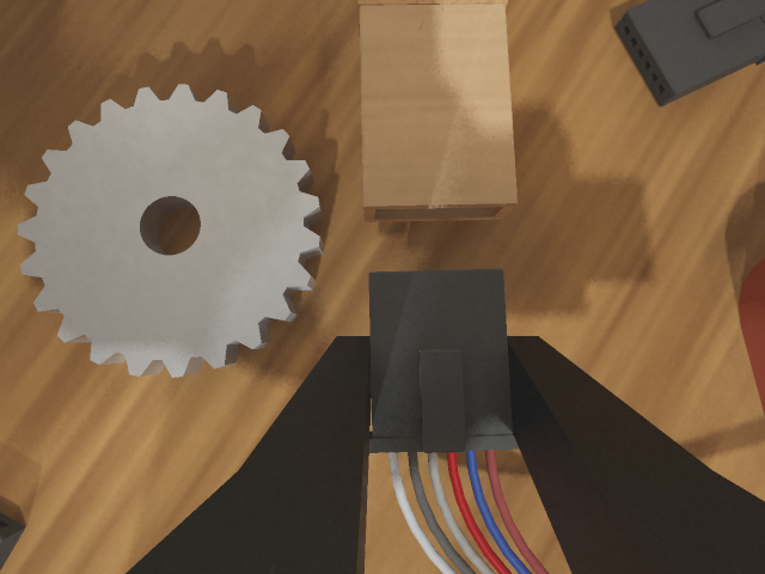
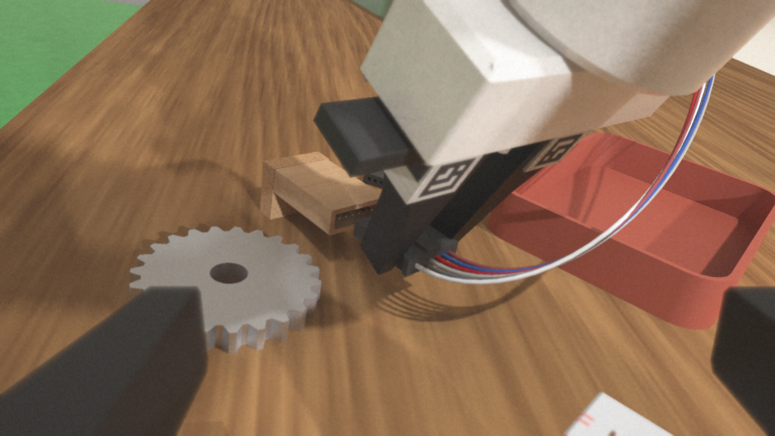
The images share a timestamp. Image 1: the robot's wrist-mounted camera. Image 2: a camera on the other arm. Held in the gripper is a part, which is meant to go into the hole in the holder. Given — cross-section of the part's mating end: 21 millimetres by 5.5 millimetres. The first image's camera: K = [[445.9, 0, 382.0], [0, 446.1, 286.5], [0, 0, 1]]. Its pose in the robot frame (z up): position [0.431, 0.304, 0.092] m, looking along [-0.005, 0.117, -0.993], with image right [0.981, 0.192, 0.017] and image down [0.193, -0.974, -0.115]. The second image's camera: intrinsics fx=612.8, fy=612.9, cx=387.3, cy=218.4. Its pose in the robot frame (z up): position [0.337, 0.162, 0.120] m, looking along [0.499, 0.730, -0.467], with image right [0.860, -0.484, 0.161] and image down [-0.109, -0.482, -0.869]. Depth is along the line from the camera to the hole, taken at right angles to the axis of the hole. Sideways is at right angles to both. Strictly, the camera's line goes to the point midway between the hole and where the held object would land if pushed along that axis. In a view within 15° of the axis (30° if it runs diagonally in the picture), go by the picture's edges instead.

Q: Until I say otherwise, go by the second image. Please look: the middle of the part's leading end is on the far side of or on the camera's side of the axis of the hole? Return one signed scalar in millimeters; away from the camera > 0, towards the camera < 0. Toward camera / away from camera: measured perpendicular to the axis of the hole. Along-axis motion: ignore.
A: -3.8
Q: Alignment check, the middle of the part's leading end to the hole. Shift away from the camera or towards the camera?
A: Away
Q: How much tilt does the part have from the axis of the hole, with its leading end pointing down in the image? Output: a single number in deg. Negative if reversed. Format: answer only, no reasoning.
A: 0
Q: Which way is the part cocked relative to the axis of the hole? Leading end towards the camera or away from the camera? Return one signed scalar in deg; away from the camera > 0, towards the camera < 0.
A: 0
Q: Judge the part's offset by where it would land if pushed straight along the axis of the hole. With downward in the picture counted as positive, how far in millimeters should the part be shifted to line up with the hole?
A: +2.5 mm
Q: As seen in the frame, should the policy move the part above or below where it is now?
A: Below
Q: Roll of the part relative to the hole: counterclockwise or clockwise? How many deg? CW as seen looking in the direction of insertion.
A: Counterclockwise, 1°
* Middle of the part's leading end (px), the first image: [433, 272]
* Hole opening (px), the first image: [437, 213]
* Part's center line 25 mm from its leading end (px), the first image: [440, 431]
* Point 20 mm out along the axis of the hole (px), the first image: [441, 328]
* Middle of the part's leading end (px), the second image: [377, 220]
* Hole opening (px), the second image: [358, 215]
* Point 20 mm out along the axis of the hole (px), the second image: [395, 242]
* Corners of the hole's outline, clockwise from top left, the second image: [335, 214], [382, 202], [379, 216], [333, 229]
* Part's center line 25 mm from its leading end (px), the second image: [428, 255]
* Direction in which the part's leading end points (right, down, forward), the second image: [-0.66, -0.45, 0.60]
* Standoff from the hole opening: 11.0 mm
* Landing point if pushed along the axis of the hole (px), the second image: [356, 206]
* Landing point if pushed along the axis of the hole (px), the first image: [431, 206]
